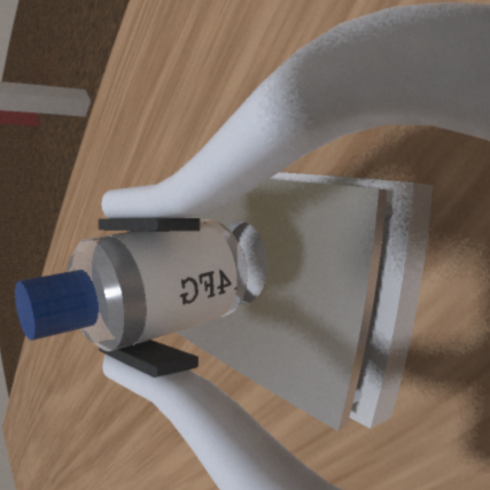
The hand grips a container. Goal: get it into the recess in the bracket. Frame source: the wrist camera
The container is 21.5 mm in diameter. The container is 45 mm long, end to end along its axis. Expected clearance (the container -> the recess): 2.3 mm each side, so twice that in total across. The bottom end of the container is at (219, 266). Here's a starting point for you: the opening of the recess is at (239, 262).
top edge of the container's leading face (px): (213, 227)
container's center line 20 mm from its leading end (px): (143, 284)
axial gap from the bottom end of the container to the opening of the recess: 31 mm
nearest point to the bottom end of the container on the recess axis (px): (153, 267)
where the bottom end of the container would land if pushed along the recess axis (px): (312, 259)

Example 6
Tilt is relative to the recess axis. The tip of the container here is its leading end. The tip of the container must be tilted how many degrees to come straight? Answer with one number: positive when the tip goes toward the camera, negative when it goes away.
+3°

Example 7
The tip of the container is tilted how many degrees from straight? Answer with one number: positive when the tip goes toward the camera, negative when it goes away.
-3°

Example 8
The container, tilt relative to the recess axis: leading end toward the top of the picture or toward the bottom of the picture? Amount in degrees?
8° up

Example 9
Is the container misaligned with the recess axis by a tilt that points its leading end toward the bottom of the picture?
no

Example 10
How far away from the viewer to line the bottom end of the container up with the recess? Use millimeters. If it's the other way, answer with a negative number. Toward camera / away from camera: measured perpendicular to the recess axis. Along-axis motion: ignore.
31
